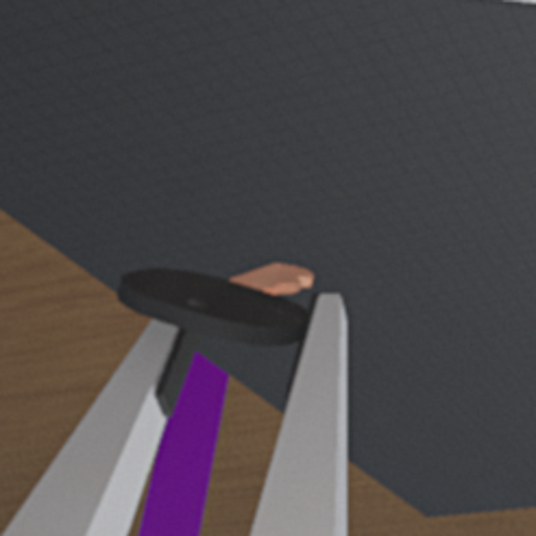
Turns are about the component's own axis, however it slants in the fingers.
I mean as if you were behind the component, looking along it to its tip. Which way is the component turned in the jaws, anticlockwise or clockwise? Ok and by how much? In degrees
clockwise, 17°
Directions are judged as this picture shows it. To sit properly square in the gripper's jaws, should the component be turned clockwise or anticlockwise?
anticlockwise
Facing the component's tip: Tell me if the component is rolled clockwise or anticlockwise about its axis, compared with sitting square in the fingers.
anticlockwise
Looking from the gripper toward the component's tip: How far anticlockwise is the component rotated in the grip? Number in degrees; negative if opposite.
-17
